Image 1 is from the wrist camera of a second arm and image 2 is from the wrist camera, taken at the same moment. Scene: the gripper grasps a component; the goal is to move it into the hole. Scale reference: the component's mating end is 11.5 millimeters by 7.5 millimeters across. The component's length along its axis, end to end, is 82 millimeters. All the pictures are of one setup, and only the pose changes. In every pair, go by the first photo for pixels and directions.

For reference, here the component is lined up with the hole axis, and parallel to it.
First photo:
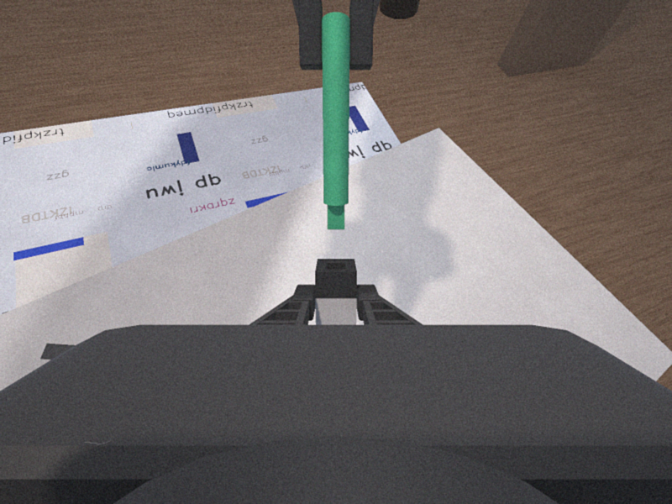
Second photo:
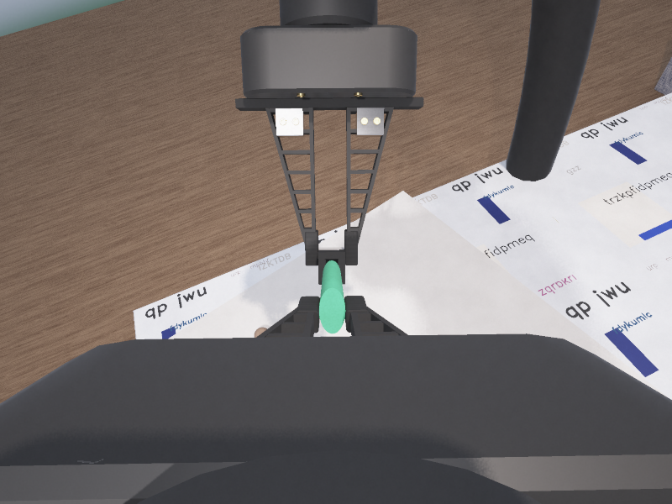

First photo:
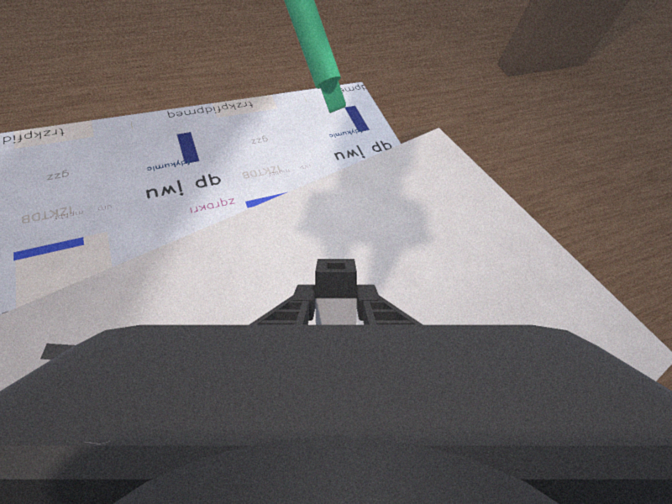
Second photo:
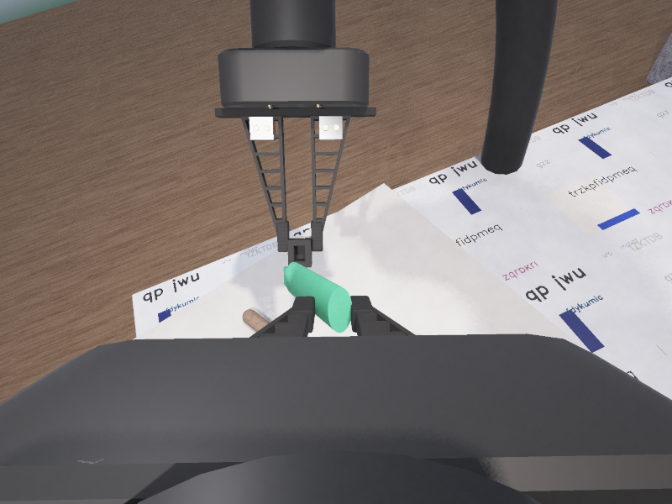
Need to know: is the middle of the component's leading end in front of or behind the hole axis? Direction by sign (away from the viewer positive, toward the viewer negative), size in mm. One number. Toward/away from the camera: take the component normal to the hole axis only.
2
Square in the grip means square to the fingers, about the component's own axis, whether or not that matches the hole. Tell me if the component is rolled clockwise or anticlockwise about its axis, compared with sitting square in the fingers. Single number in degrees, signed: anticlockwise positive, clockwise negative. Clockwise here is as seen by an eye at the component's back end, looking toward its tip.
0.3
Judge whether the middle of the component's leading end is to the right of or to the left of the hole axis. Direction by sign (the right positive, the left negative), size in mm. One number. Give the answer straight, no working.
1
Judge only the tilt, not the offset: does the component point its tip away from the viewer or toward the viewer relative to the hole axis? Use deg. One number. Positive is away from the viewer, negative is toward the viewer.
1.6
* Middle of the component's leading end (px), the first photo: (337, 109)
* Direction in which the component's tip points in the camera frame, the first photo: [0.35, 0.90, 0.25]

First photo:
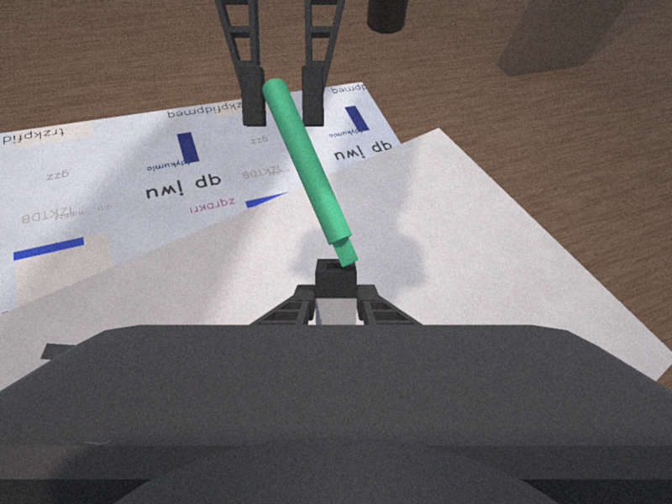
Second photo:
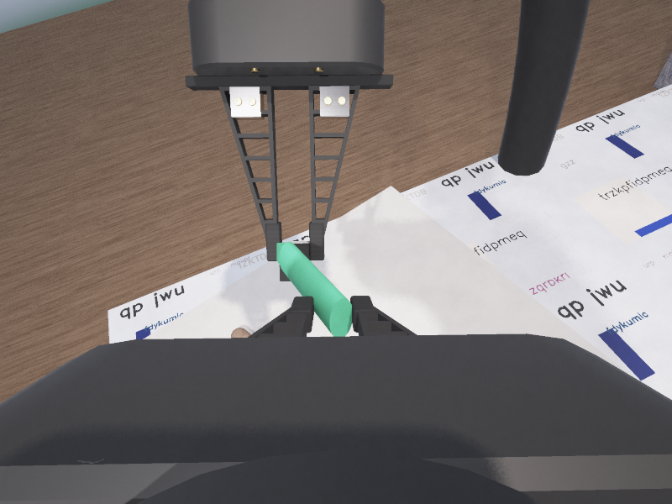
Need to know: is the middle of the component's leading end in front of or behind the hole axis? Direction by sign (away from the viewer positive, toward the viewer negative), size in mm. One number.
-8
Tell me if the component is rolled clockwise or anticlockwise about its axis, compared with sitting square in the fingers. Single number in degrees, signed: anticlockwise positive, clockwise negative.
-3.1
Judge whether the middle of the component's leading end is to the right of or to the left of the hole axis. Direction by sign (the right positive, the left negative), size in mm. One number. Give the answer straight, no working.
7
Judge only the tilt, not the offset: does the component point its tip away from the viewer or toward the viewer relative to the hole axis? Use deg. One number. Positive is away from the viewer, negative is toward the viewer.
-14.4
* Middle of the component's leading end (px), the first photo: (350, 263)
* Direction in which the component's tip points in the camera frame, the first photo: [0.40, 0.92, -0.02]

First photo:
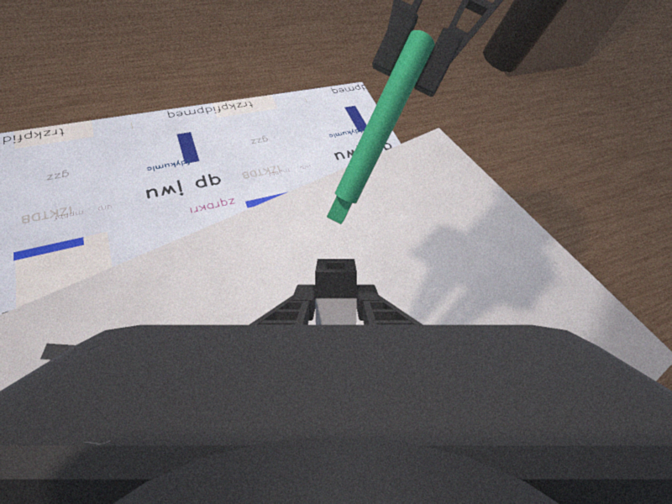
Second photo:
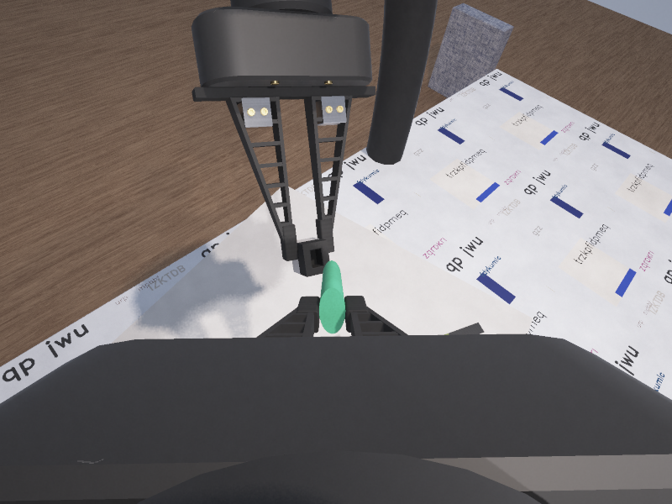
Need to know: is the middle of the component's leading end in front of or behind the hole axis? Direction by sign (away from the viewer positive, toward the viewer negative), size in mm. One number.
7
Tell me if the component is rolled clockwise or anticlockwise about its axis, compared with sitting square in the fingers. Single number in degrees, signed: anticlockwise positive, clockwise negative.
0.0
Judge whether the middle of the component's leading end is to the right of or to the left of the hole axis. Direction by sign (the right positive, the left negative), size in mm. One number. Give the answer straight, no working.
0
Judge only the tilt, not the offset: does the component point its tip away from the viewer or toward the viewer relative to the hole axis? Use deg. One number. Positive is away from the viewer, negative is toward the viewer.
2.1
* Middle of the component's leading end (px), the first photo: (335, 219)
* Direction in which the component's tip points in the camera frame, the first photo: [-0.43, 0.87, 0.24]

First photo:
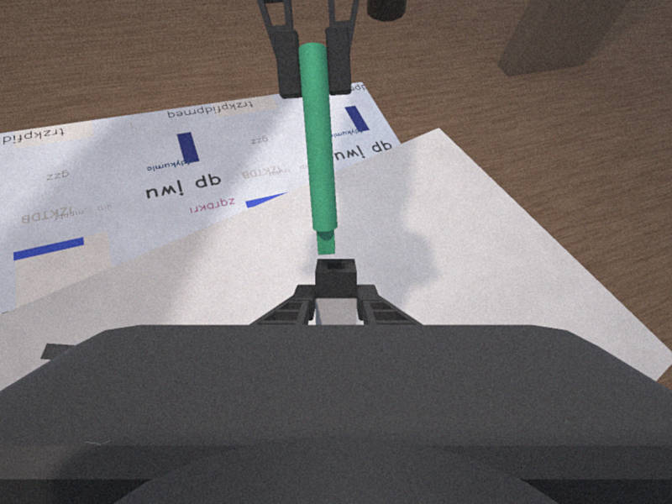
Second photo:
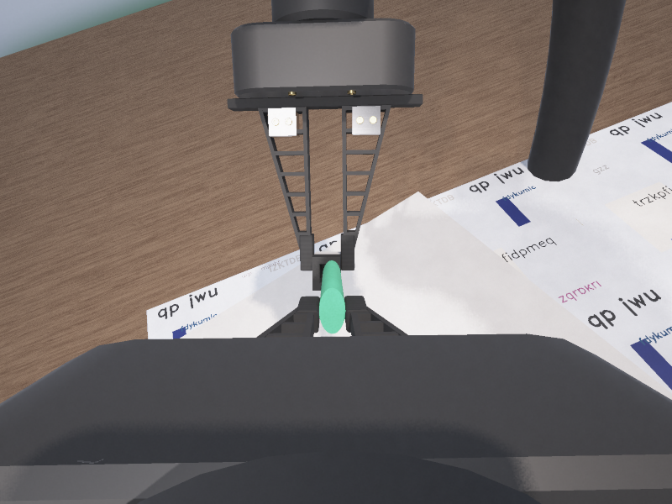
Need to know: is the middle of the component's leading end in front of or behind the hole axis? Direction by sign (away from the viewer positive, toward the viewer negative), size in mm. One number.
-2
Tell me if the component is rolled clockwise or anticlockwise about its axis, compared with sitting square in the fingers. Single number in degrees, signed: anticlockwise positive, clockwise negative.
0.0
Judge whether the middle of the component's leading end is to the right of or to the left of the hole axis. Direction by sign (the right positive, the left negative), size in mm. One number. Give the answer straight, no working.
-4
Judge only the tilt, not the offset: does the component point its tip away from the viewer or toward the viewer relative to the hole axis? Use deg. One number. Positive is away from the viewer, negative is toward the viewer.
-0.1
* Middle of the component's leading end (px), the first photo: (327, 251)
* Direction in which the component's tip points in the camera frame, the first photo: [0.06, 0.97, 0.24]

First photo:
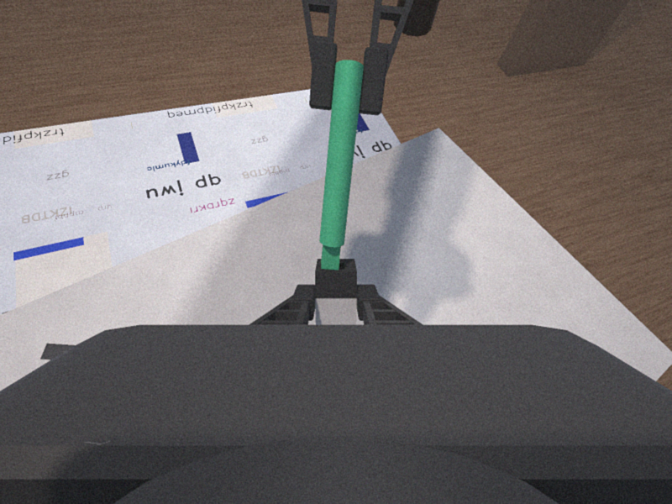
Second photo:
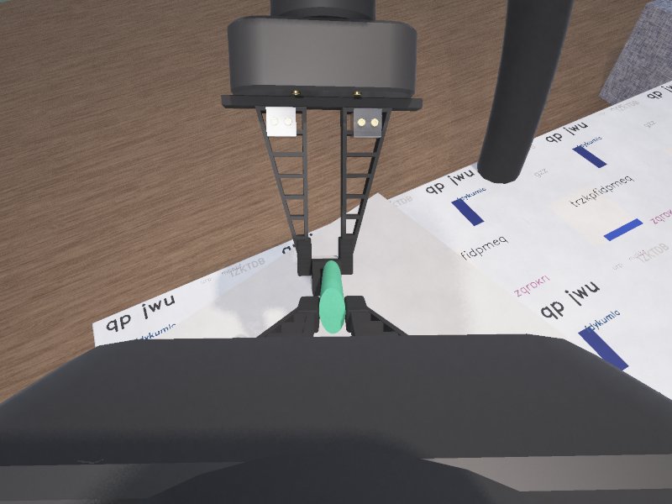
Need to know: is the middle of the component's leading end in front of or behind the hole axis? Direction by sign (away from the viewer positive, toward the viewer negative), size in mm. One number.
-3
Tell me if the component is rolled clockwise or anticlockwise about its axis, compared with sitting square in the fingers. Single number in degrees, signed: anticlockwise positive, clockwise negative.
2.2
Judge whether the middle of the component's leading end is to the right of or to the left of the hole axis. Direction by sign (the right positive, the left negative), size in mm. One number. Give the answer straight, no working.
-3
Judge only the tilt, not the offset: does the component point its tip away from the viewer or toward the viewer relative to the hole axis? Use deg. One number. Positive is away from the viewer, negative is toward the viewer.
0.1
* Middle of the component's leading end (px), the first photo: (329, 265)
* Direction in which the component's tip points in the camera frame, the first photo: [-0.10, 0.97, 0.24]
